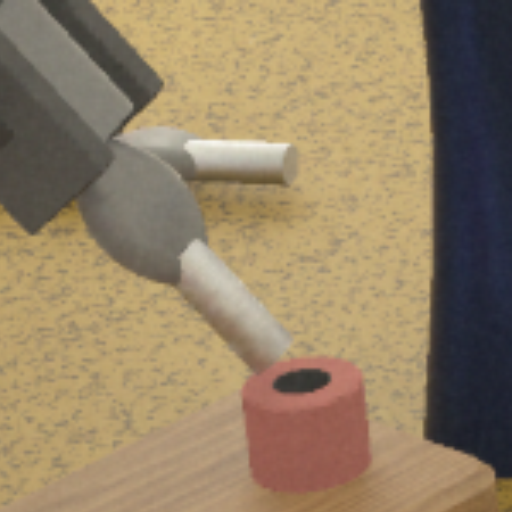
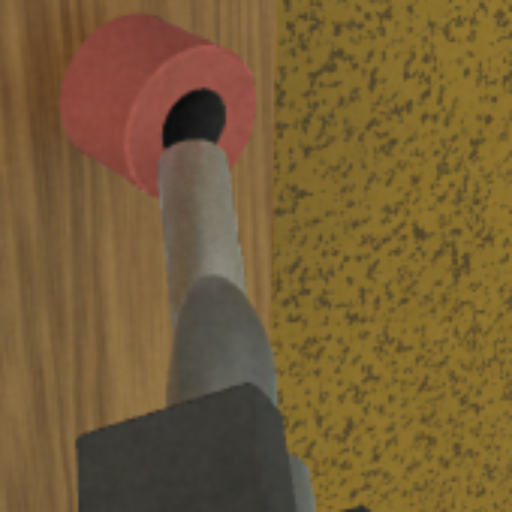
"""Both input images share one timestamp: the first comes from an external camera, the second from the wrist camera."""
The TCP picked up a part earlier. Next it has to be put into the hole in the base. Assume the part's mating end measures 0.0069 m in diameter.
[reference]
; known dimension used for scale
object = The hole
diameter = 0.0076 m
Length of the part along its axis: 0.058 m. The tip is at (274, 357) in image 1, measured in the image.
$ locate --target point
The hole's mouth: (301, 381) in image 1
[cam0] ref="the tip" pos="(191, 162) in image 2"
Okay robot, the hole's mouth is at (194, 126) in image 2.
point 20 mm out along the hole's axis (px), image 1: (285, 239)
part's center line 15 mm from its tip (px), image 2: (206, 285)
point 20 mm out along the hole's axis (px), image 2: (332, 201)
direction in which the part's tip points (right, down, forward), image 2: [0.01, -0.79, 0.61]
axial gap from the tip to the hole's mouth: 3.5 mm
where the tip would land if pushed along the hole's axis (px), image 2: (170, 150)
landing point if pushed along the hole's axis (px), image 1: (277, 381)

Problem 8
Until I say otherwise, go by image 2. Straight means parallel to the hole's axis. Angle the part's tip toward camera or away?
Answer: toward

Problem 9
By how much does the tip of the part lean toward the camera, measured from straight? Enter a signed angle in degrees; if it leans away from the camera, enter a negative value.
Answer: -11°

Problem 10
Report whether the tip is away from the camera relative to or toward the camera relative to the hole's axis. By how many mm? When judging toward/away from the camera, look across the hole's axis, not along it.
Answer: 1.1 mm toward

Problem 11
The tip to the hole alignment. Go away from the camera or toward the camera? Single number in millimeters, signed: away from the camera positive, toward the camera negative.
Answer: 1.1

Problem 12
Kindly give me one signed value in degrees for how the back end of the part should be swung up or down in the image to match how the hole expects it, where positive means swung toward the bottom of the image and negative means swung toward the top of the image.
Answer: -36°

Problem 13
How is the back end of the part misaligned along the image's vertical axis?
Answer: Tilted down

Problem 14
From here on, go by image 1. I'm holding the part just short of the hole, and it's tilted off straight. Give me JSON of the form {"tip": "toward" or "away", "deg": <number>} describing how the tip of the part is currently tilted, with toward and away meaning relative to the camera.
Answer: {"tip": "toward", "deg": 11}

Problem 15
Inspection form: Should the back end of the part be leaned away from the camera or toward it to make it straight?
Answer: The back end should be leaned 11° toward the camera.
